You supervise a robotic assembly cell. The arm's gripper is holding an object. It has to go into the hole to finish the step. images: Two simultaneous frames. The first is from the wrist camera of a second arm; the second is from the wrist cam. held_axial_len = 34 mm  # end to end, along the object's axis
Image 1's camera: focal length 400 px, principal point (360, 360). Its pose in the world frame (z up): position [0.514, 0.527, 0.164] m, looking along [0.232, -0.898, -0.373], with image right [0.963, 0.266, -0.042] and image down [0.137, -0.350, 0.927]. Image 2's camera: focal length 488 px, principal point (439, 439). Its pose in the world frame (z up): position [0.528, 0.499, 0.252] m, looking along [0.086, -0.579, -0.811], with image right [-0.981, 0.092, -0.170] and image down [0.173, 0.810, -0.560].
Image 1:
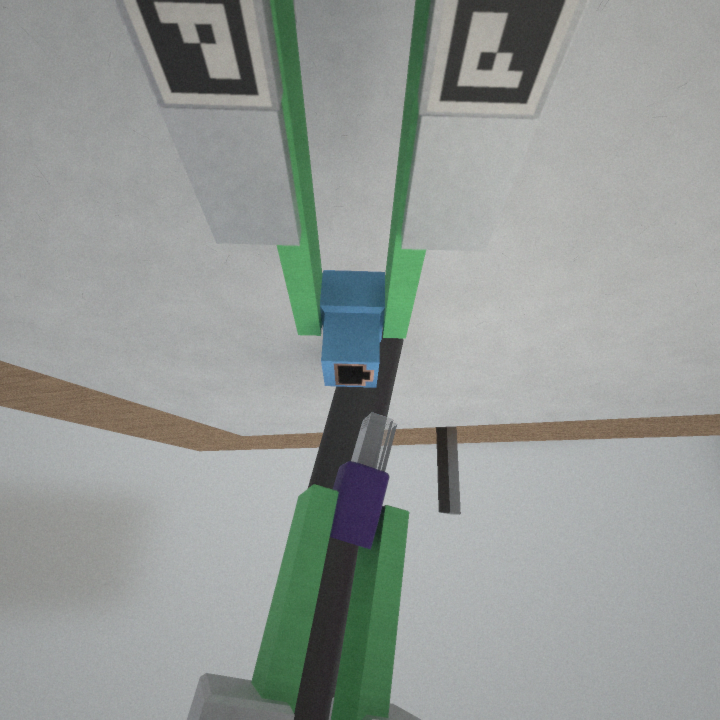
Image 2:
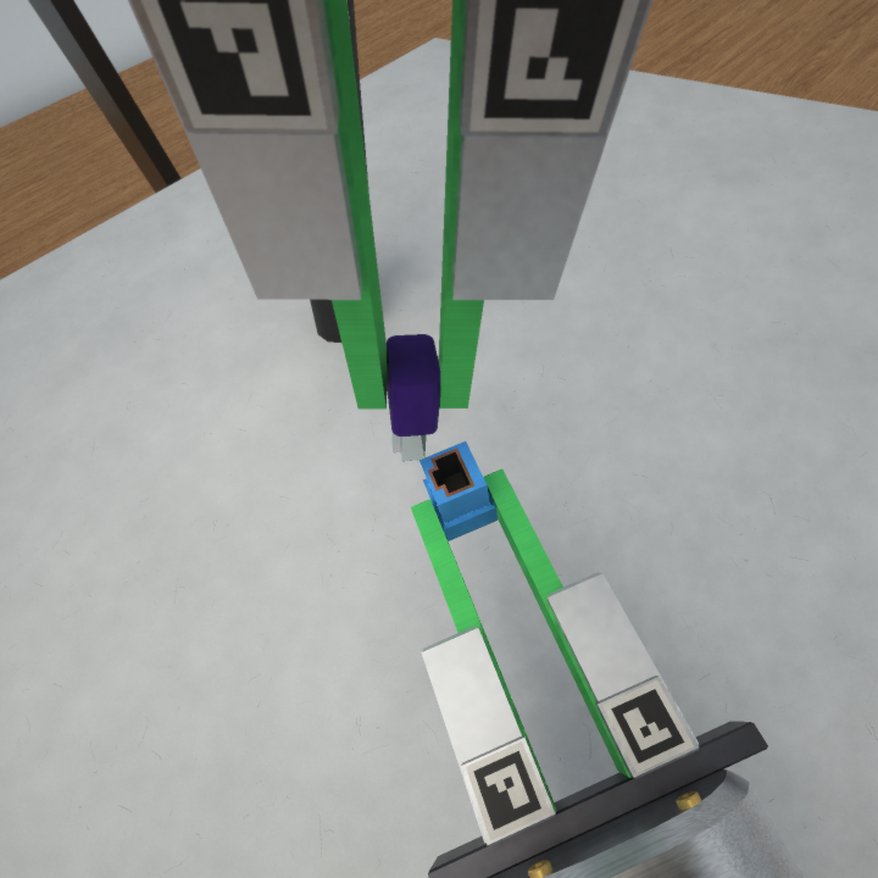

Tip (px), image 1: (377, 419)
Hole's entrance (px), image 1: (350, 375)
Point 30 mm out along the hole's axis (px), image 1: (345, 481)
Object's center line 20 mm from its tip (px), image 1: (358, 487)
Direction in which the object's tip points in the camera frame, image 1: [0.28, -0.88, 0.38]
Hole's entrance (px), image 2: (452, 472)
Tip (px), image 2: (411, 445)
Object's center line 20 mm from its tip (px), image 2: (412, 398)
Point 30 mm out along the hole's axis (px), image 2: (437, 423)
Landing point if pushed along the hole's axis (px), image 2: (417, 459)
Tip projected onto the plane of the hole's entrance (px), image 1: (377, 388)
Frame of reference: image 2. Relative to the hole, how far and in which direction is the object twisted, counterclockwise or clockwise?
It's twisted 12° clockwise.
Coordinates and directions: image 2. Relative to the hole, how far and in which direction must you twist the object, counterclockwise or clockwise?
Twist it 12° counterclockwise.
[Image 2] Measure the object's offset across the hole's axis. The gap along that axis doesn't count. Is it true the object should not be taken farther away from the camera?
Yes
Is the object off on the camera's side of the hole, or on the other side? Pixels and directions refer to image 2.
the other side
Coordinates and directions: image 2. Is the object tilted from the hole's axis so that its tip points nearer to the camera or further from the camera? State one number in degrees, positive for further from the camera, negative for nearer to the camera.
-6
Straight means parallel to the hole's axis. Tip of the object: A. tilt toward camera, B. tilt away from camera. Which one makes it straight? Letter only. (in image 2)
B
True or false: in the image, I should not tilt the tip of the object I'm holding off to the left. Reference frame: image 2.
True
